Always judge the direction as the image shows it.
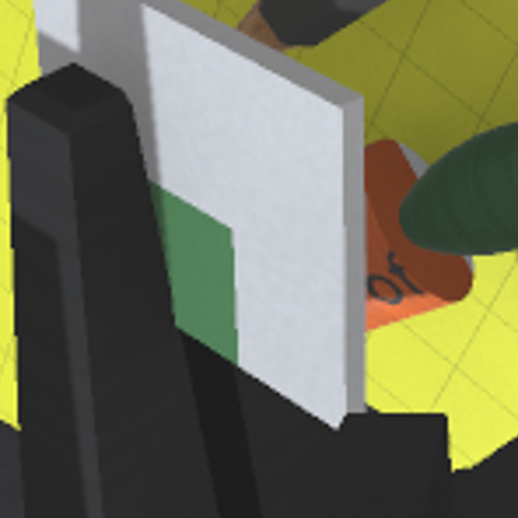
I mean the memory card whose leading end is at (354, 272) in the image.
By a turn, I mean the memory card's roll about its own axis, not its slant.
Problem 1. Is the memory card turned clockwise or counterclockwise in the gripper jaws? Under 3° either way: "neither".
clockwise

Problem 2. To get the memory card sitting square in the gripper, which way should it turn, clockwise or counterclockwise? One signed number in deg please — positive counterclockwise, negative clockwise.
6
